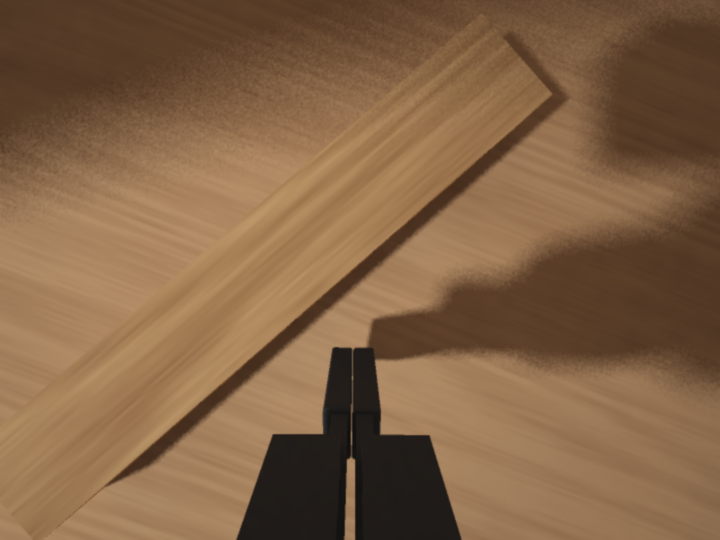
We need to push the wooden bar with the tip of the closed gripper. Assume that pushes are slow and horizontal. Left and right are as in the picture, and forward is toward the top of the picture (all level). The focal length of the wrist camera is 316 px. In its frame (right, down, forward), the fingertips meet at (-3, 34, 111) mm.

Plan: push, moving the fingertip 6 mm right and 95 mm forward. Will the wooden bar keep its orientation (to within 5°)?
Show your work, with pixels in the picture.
The push goes from (352, 366) to (369, 100).
In the picture, it goes mostly up.
The center of mass is at (275, 272).
The push's line passes right of the center of mass.
Pushing up, right of the center of mass, turns it counterclockwise.
Answer: No

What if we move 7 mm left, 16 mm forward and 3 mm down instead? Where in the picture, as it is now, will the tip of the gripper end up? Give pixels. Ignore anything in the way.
(333, 321)

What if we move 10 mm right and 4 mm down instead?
(379, 363)

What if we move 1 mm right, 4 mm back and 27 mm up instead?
(354, 411)
